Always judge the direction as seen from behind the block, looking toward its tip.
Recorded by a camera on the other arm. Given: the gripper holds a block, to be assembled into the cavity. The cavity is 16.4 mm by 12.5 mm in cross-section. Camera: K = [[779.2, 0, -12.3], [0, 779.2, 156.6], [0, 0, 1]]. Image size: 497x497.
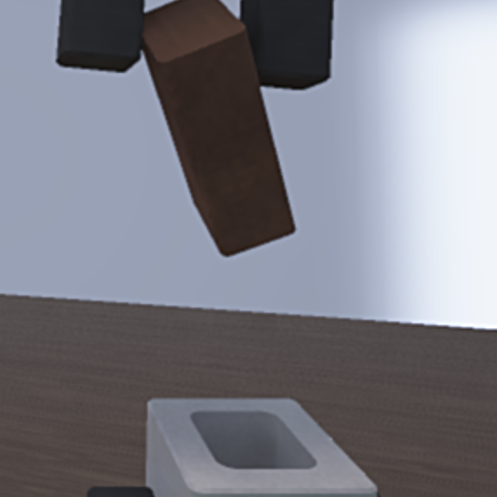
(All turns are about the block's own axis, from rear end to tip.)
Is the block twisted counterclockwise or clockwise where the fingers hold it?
counterclockwise
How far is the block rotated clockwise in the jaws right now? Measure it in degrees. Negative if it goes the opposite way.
-5
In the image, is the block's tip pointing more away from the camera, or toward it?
away
